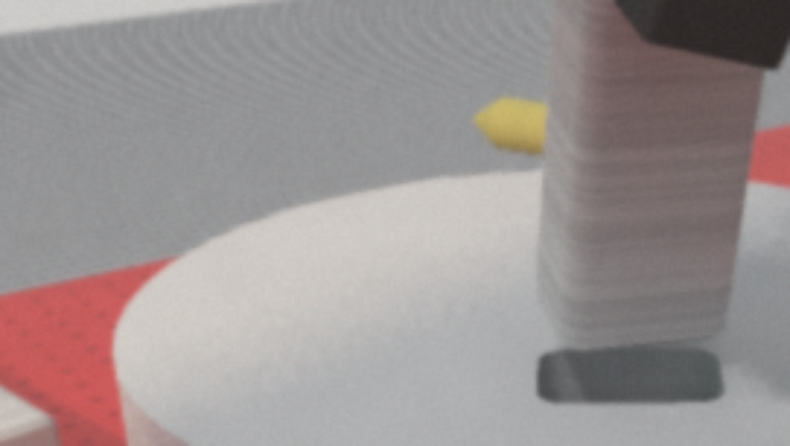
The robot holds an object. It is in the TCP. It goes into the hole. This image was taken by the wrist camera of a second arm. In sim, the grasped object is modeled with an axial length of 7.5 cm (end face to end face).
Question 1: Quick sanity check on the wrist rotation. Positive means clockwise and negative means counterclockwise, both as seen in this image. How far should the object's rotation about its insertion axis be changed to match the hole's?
16°
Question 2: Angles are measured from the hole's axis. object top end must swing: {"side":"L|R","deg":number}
{"side":"L","deg":5}
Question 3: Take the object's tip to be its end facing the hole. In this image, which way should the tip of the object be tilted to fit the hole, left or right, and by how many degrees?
Right, 5 degrees
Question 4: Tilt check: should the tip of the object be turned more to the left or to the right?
right
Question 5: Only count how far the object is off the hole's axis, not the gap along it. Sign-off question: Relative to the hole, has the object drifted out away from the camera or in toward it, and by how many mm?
Out away from the camera, 4 mm
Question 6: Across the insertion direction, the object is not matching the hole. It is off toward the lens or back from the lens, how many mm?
Back from the lens, 4 mm.
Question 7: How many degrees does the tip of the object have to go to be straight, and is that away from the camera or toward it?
10°, toward the camera
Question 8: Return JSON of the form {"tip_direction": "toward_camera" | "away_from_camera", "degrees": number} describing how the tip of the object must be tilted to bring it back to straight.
{"tip_direction": "toward_camera", "degrees": 10}
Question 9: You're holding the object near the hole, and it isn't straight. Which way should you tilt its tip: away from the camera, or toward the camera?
toward
